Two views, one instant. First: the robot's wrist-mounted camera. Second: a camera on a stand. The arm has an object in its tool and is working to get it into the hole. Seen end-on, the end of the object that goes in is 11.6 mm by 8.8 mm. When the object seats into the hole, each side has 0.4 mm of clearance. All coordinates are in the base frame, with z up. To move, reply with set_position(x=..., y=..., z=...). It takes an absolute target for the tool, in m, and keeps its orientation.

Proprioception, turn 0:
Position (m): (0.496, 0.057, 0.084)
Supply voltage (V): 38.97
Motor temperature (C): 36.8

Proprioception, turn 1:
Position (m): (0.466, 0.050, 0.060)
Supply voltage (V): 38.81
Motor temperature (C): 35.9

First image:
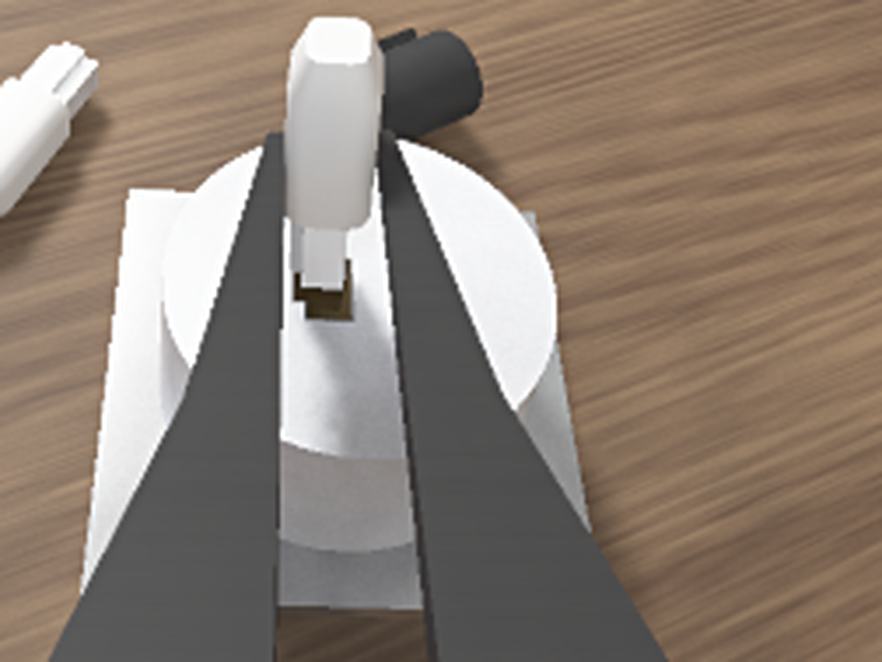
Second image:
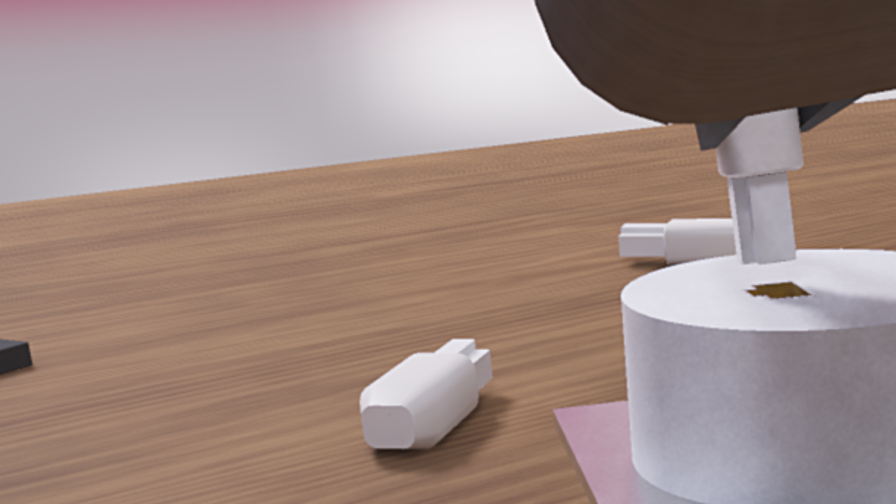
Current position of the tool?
(0.466, 0.050, 0.060)
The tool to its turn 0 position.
set_position(x=0.496, y=0.057, z=0.084)
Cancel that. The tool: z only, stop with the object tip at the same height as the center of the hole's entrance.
set_position(x=0.466, y=0.050, z=0.055)
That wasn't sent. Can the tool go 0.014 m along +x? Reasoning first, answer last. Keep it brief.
Now at (0.466, 0.050, 0.060)
Move by (0.014, 0.000, 0.000)
x: 0.466 + 0.014 = 0.480
y: 0.050 + 0.000 = 0.050
z: 0.060 + 0.000 = 0.060
=> set_position(x=0.480, y=0.050, z=0.060)
